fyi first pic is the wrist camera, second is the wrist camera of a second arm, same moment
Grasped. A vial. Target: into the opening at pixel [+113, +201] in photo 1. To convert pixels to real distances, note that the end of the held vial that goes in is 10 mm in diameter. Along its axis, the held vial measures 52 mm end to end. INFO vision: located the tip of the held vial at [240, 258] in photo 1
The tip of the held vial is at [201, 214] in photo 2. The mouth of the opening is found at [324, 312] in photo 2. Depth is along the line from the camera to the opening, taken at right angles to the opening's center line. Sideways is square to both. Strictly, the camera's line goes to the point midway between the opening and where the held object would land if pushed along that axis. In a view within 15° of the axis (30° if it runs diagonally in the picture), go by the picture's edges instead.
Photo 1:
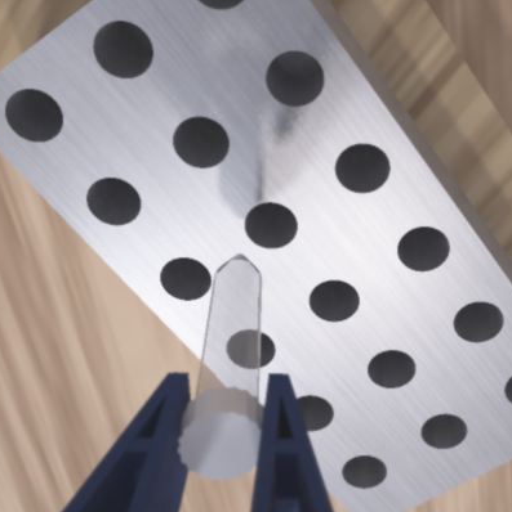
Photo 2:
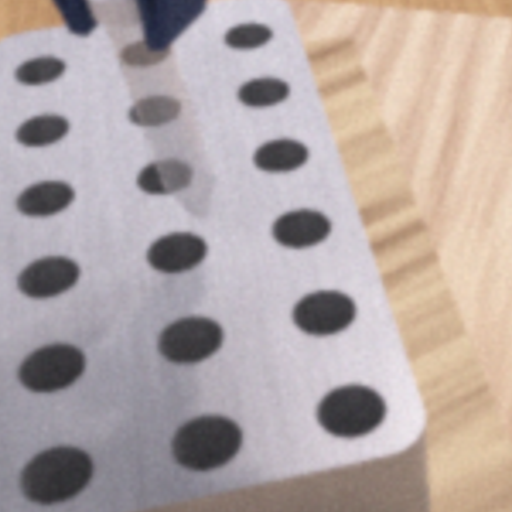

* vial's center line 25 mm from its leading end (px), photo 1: [233, 329]
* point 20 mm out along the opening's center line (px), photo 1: [81, 249]
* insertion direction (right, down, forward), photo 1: [0.00, -0.36, 0.93]
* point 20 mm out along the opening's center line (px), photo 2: [313, 233]
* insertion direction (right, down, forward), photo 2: [0.04, 0.73, 0.68]
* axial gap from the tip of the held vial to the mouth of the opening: 9.4 mm
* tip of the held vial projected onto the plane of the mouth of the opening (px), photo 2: [209, 250]
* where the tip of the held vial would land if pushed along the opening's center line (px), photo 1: [245, 235]
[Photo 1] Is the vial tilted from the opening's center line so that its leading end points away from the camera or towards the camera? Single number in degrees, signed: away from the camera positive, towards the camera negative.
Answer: +4
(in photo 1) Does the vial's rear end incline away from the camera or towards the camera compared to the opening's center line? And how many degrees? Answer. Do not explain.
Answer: 4 degrees towards
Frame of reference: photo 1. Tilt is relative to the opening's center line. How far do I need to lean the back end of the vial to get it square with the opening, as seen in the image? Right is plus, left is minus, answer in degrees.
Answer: -4°
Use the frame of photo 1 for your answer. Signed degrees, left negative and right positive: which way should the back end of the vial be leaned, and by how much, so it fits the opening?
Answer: -4°
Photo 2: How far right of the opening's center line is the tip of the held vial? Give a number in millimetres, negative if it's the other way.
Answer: -19.9
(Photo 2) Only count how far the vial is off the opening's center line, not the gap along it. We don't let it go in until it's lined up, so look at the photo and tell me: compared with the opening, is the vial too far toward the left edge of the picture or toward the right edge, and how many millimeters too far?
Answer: Toward the left edge, 19.9 mm
